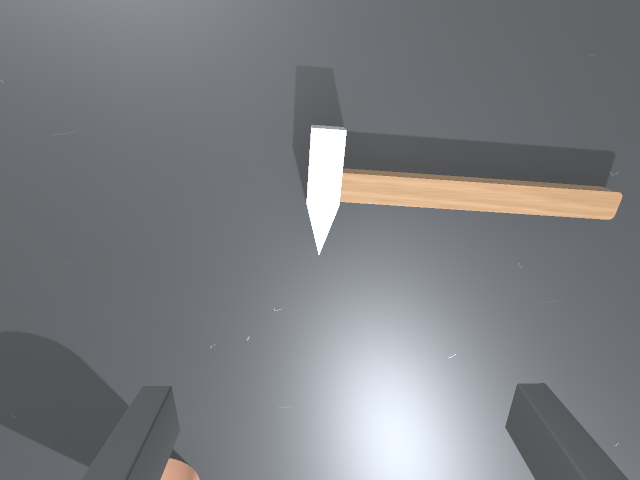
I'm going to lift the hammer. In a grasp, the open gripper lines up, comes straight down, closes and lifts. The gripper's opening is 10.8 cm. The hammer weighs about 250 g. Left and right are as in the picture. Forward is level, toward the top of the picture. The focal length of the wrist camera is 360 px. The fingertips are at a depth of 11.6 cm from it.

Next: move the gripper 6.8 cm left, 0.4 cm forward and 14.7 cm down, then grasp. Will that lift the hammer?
No.

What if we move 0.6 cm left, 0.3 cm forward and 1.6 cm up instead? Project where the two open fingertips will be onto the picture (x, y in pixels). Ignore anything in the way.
(130, 450) and (520, 446)

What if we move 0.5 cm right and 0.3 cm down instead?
(193, 400) and (519, 397)

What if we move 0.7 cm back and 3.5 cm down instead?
(208, 354) and (465, 352)

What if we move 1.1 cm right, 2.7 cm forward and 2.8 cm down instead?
(223, 290) and (518, 289)

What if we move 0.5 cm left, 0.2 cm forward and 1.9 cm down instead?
(179, 363) and (473, 361)

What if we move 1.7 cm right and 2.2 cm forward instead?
(222, 352) and (581, 350)
